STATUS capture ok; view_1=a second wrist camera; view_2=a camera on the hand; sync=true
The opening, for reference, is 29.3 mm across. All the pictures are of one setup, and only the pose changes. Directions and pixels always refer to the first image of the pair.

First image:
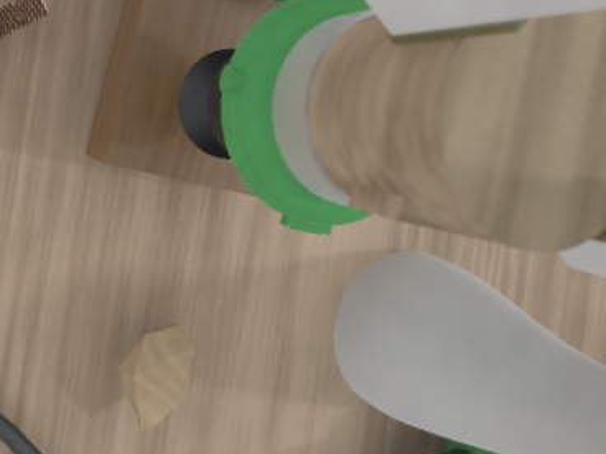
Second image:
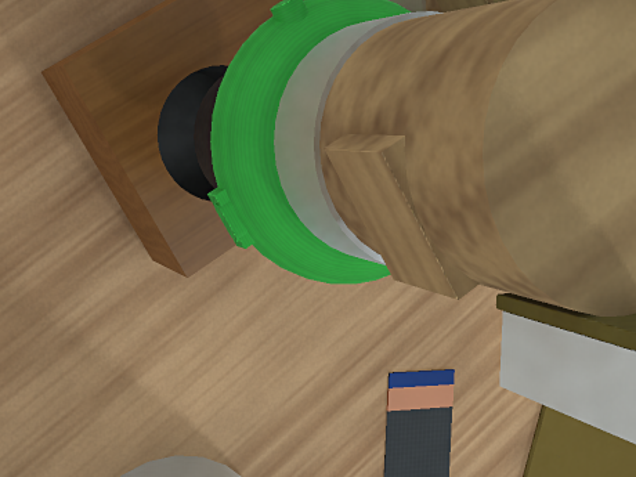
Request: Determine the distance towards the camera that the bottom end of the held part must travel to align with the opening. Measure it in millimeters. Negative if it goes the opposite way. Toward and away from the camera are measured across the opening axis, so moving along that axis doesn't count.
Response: 0
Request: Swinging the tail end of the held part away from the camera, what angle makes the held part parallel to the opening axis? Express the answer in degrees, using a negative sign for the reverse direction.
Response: 0
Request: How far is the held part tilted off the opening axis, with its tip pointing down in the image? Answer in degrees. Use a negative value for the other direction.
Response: 0
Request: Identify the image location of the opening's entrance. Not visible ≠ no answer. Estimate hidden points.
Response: (231, 104)
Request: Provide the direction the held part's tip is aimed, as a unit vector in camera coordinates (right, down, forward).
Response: [-0.35, -0.03, 0.94]
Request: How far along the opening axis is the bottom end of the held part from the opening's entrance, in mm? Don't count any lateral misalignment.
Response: 20 mm

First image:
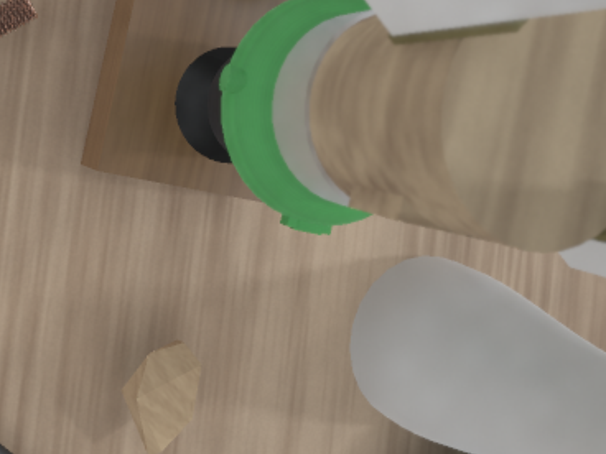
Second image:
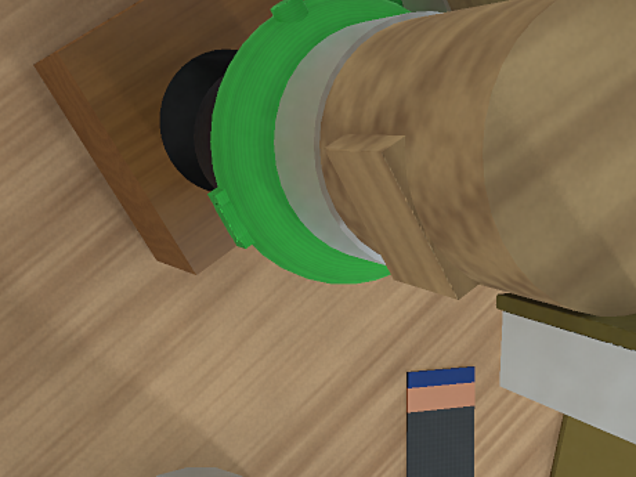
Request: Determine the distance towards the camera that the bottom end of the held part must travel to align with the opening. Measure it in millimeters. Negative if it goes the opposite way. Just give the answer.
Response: 4
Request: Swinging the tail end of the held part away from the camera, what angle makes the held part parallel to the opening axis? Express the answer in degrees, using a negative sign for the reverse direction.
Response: -1
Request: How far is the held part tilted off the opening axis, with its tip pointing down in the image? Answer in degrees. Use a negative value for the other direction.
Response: -2
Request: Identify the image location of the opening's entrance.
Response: (231, 104)
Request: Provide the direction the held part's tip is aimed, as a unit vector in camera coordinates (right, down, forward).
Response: [-0.35, -0.03, 0.94]
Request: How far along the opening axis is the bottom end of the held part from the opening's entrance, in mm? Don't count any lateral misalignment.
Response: 10 mm

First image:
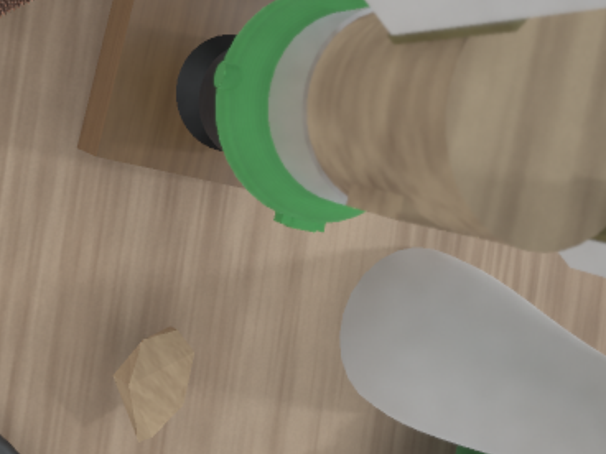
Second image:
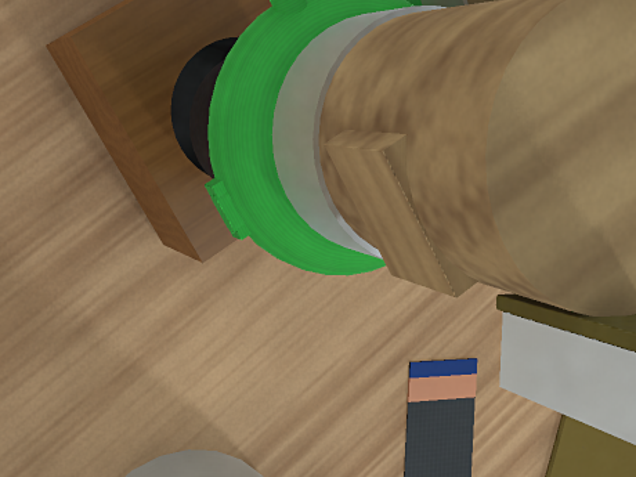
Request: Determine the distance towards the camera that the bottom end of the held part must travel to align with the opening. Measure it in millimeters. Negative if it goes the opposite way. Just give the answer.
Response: 2
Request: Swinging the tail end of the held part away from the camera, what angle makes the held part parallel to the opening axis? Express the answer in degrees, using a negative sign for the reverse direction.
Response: -1
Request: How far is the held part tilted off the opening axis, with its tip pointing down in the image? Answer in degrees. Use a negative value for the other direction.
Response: 0
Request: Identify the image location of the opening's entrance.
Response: (232, 93)
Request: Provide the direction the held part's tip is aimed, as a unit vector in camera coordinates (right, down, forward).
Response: [-0.37, -0.04, 0.93]
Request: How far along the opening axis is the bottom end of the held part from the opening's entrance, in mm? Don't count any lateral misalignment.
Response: 8 mm

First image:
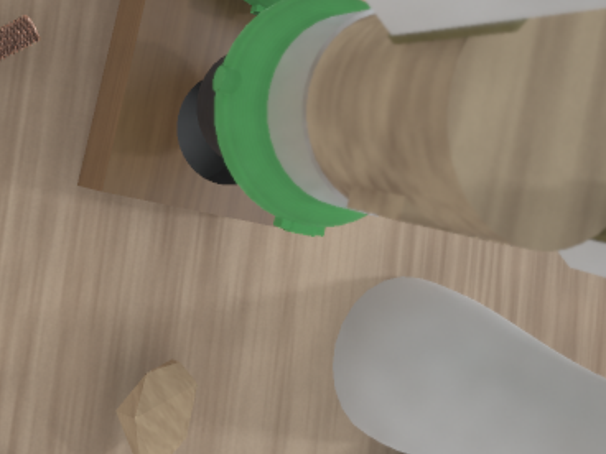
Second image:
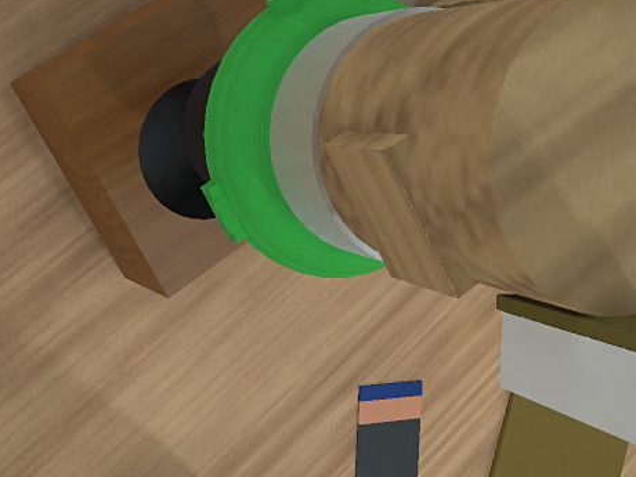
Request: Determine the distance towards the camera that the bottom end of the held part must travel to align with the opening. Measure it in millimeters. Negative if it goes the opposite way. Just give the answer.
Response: -2
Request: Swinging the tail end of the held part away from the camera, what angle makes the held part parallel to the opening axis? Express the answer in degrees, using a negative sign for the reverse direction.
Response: 2
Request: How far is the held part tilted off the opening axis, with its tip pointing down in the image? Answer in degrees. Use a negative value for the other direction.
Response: -3
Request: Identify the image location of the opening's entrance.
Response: (230, 128)
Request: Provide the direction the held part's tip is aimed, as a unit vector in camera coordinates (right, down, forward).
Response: [-0.38, -0.02, 0.93]
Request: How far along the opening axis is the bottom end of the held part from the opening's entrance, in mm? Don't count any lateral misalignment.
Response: 16 mm

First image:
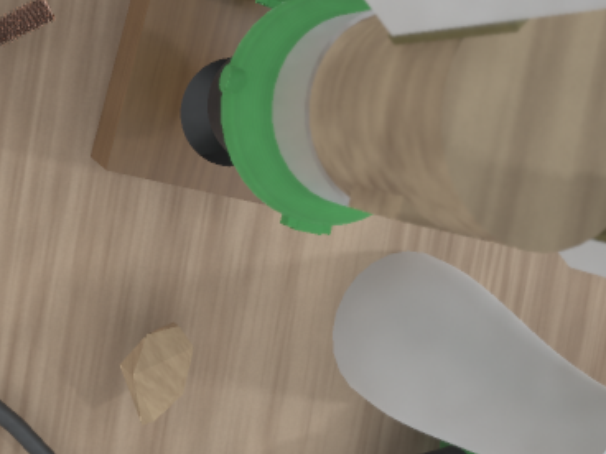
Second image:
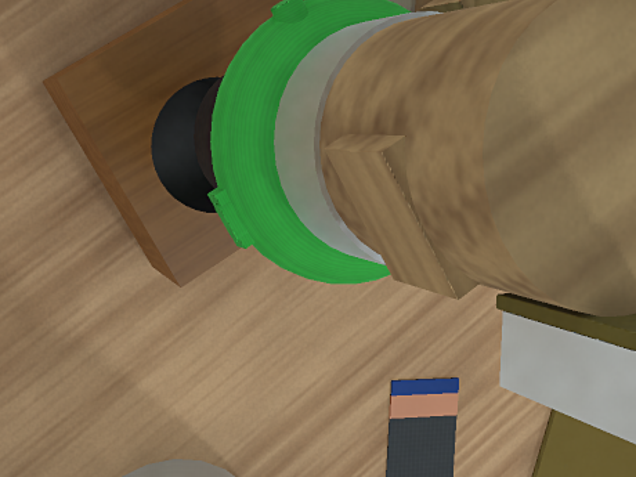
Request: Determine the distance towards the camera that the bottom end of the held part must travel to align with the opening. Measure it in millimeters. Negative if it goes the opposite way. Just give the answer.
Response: -1
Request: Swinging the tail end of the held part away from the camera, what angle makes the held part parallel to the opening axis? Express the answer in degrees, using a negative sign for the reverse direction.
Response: -1
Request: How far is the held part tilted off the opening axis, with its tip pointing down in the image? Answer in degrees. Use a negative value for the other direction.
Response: 3
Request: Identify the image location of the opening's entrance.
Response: (233, 112)
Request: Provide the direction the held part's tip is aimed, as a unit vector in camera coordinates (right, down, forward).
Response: [-0.35, -0.03, 0.94]
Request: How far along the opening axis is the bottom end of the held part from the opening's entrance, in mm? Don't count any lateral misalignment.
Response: 22 mm

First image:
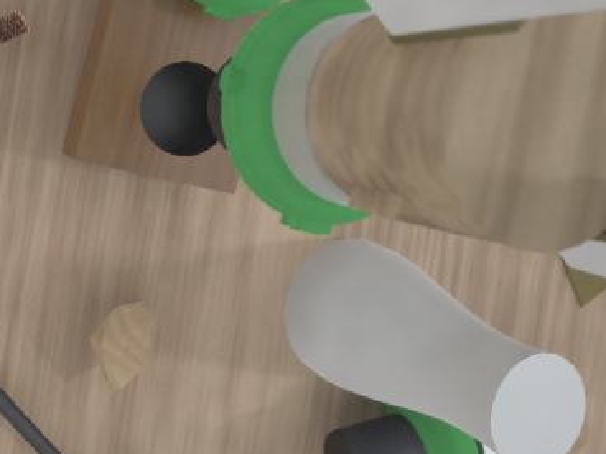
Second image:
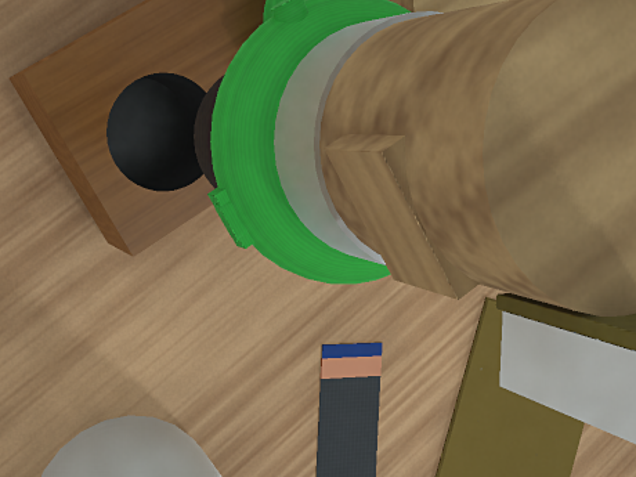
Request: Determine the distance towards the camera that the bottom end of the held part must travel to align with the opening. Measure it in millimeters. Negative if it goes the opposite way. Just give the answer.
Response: 2
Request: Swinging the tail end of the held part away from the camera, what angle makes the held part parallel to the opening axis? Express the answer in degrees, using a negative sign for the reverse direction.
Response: 0
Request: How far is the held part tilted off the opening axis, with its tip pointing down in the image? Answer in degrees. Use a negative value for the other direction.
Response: 0
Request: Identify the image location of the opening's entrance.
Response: (186, 108)
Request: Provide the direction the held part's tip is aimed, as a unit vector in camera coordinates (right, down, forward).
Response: [-0.35, -0.03, 0.94]
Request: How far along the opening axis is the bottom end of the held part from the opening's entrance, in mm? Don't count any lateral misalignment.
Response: 53 mm
